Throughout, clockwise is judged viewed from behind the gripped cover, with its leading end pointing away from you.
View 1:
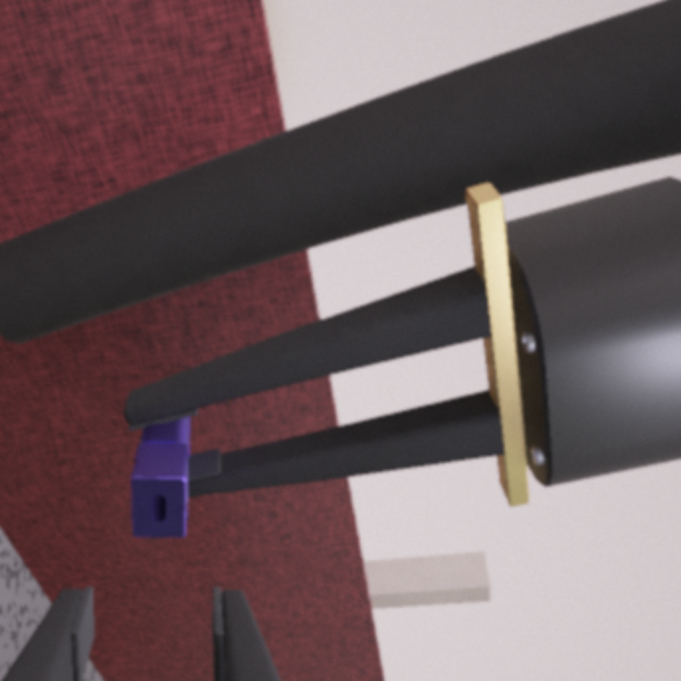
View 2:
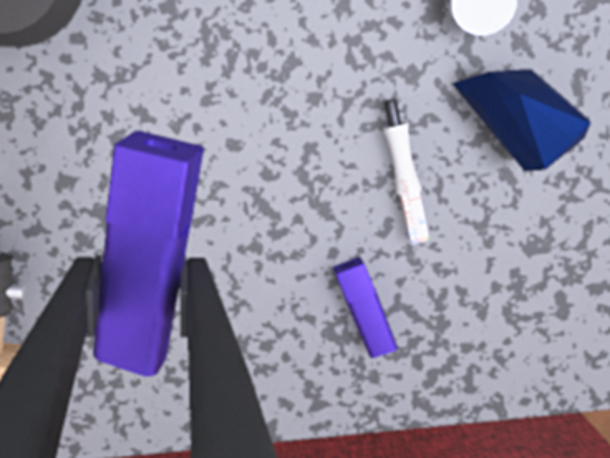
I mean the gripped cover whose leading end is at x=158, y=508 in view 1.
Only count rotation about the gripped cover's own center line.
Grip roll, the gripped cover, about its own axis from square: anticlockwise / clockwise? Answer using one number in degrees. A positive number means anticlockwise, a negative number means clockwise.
18.3
